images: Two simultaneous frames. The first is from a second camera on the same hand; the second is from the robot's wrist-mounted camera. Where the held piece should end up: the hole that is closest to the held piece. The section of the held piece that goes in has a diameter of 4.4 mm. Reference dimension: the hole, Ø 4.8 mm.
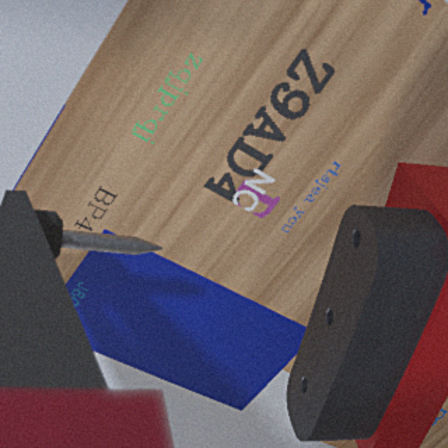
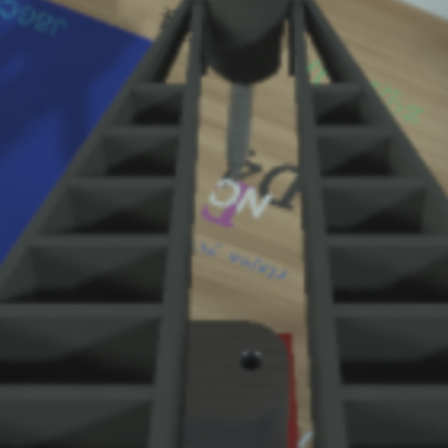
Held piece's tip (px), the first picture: (162, 248)
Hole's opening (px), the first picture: (356, 238)
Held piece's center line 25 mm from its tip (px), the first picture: (62, 238)
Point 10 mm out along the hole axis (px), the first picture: (322, 237)
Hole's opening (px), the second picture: (251, 360)
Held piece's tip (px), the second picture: (234, 182)
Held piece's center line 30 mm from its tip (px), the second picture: (245, 48)
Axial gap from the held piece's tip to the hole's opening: 53.7 mm
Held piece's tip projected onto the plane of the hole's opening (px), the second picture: (236, 374)
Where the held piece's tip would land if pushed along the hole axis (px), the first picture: (357, 256)
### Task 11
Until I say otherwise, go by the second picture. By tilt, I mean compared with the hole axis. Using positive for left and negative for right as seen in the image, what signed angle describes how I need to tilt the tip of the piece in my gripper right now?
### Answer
-4°
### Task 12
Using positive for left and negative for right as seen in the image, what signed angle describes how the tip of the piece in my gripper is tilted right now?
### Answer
4°
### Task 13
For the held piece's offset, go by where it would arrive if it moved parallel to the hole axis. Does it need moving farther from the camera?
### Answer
Yes.
